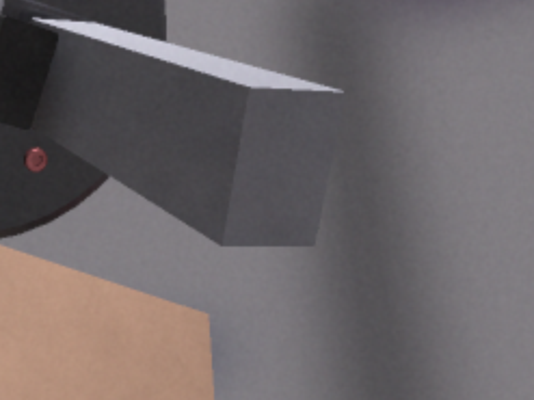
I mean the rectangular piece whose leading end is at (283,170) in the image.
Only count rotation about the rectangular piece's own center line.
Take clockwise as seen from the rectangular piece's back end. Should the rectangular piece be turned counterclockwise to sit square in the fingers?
Yes
